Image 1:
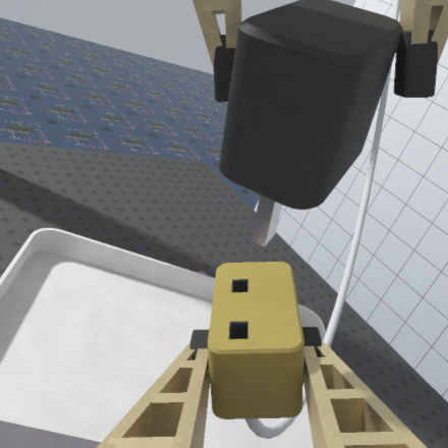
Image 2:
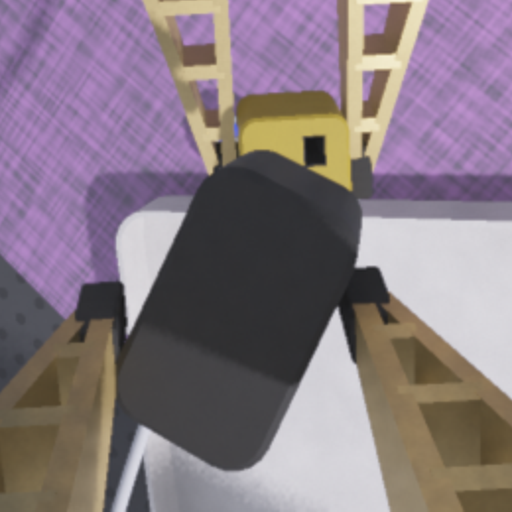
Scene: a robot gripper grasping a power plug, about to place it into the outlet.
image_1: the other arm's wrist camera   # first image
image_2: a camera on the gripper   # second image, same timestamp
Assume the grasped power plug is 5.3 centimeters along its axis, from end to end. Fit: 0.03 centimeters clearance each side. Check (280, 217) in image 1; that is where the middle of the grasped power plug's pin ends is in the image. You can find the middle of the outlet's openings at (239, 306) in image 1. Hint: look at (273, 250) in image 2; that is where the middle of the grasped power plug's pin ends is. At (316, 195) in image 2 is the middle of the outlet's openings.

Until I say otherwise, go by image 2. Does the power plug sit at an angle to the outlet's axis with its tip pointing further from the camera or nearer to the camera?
further
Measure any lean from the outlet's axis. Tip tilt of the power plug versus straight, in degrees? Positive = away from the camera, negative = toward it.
+15°
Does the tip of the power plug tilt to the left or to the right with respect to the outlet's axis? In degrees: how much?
7° right
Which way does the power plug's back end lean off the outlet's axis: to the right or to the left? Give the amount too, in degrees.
7° left
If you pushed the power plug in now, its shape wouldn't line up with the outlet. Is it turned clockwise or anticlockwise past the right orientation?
It's turned clockwise past it.
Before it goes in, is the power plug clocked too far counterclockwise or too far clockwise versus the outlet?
clockwise
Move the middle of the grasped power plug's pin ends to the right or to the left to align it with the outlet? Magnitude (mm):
12.0 mm right
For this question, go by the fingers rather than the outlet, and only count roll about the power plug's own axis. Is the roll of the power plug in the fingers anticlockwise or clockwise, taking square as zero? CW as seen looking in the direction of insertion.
clockwise
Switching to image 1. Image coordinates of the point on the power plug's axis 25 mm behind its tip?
(300, 137)
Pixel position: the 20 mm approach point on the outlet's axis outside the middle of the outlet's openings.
(237, 246)
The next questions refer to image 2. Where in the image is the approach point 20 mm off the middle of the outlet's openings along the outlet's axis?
(327, 229)
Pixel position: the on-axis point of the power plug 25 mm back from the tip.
(257, 277)
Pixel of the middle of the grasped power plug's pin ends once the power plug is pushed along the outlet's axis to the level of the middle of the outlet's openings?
(264, 200)
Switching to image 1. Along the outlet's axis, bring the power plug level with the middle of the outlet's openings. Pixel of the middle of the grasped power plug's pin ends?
(280, 304)
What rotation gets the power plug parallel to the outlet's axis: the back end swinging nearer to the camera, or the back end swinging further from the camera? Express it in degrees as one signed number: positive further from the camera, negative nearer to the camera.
14
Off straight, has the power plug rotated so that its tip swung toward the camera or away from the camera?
Away from the camera
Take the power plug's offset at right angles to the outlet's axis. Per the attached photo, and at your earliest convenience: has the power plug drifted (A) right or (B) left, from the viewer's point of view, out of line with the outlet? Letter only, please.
A
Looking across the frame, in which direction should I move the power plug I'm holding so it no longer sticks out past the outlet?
To the left.
